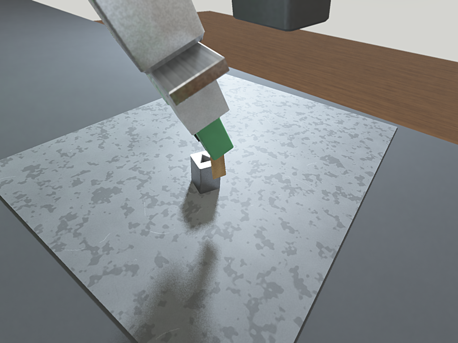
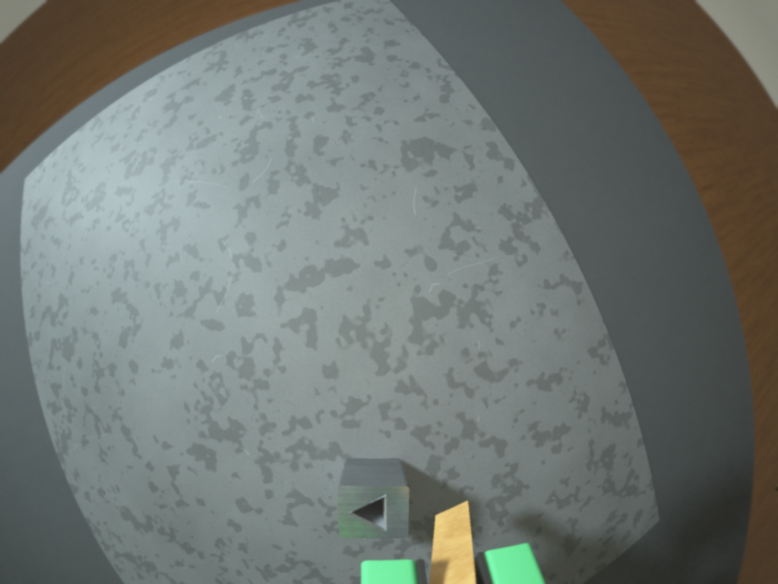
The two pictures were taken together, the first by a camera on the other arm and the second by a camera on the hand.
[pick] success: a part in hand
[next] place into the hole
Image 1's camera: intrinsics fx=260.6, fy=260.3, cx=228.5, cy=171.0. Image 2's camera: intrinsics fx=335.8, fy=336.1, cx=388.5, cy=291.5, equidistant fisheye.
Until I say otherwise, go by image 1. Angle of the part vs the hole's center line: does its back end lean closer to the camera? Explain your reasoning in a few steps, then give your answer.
Tip at (217, 176)
10 mm back along its center line: (216, 163)
If it were straight, that would be at (218, 164)
The difference has a component of 1.5 px farther from the camera
At about 0.88 px/mm, that's 1.5 / 0.88 = 1.7 mm
Its back end leans asin(1.7 / 10) = 10° that way, so its tip points closer to the camera
Answer: No

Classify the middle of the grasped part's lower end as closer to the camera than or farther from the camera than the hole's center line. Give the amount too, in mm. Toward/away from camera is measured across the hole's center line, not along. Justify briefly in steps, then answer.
Image 1: tip at (217, 176), hole at (205, 158)
Image 2: tip at (456, 514), hole at (373, 513)
Let g be the gap along the axis, d the offset away from image 1's camera, and s the offset to the right in image 1
s ≈ 9.3 mm
In image 1 it looks -12.2 mm out along the axis: 0.81 g + 0.59 d - 0.02 s = -12.2
In image 2 it looks 23.9 mm across the axis (right is positive): -0.9 d + 0.43 s = 23.9
Solving: g = 1.3 mm, d = -22.1 mm
Answer: Closer, 22.1 mm

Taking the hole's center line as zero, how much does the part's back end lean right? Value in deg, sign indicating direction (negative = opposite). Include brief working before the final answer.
Tip at (217, 176)
10 mm back along its center line: (216, 163)
If it were straight, that would be at (218, 164)
The difference has a component of 2.0 px left
At about 1.45 px/mm, that's 2.0 / 1.45 = 1.4 mm
Its back end leans asin(1.4 / 10) = 8° that way, so its tip points right
Answer: -8
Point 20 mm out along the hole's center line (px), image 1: (205, 136)
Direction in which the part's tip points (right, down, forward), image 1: [0.09, 0.87, 0.49]
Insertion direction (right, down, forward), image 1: [-0.06, 0.78, 0.62]
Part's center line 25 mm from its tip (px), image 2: (457, 566)
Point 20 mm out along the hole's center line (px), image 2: (373, 550)
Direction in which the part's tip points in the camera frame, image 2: [0.17, 0.12, 0.98]
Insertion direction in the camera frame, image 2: [-0.05, 0.17, 0.98]
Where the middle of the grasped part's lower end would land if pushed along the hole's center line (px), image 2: (455, 512)
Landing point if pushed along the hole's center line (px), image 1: (217, 177)
